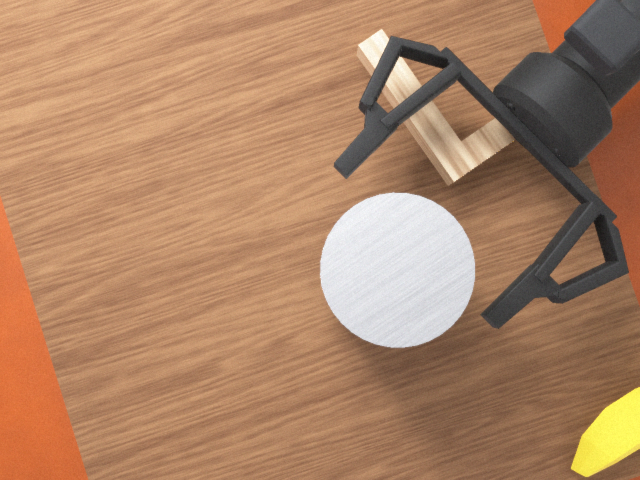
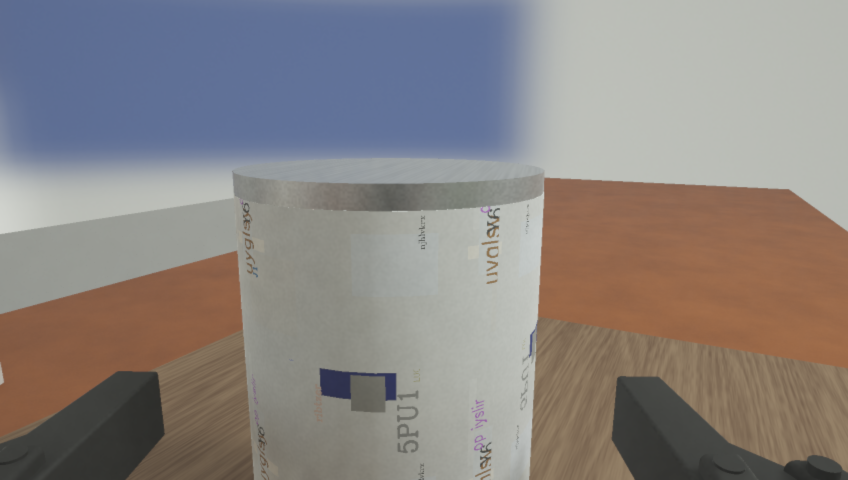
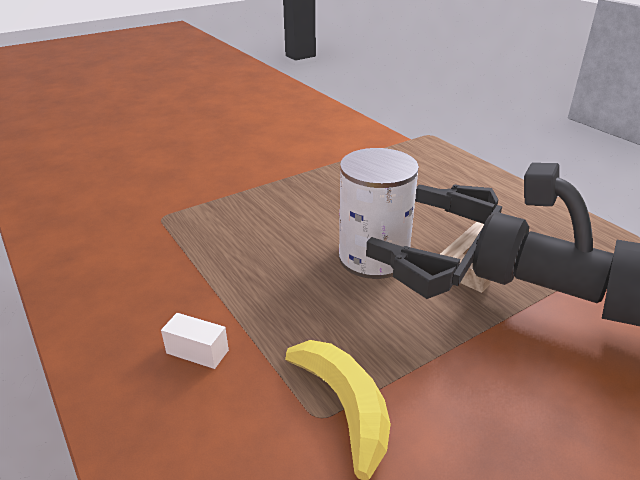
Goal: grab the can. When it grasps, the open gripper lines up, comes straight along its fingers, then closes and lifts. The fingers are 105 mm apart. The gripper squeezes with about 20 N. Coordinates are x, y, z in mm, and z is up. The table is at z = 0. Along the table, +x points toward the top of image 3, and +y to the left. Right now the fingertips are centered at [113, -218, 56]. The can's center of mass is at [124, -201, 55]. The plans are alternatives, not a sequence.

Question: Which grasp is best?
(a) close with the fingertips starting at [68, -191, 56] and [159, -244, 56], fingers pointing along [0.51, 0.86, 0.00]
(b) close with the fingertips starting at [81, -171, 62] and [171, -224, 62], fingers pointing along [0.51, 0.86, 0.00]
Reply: (b)
